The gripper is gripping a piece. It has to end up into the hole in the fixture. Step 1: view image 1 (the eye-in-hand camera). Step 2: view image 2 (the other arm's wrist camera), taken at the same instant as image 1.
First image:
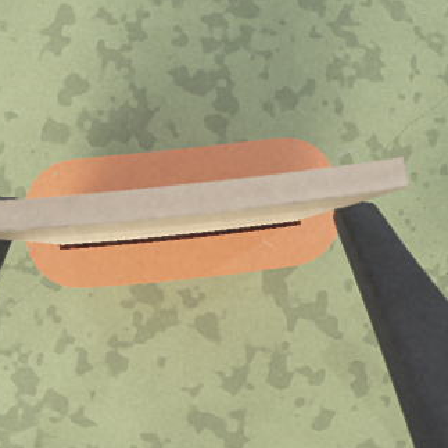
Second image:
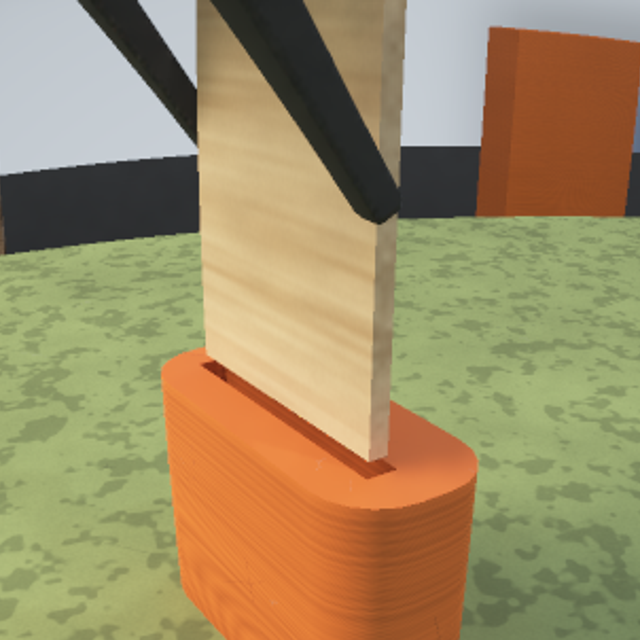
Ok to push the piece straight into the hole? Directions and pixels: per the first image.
Yes. It's lined up and straight, so push it straight in.
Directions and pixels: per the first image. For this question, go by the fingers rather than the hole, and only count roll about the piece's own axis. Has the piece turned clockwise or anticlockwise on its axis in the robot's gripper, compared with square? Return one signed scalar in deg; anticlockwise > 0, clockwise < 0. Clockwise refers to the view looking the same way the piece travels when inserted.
7
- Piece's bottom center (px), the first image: [179, 226]
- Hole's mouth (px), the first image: [179, 226]
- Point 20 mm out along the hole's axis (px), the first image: [179, 221]
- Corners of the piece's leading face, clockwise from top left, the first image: [61, 228], [295, 204], [297, 220], [62, 244]
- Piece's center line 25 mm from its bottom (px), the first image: [179, 219]
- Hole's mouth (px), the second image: [285, 409]
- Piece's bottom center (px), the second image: [285, 399]
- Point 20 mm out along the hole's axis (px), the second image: [284, 278]
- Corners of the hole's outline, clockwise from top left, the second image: [199, 364], [225, 357], [397, 469], [366, 479]
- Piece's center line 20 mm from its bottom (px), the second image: [284, 267]
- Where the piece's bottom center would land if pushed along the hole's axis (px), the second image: [286, 409]
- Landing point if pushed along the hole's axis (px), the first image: [179, 226]
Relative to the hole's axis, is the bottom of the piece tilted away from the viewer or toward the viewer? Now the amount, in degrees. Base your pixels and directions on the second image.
0°
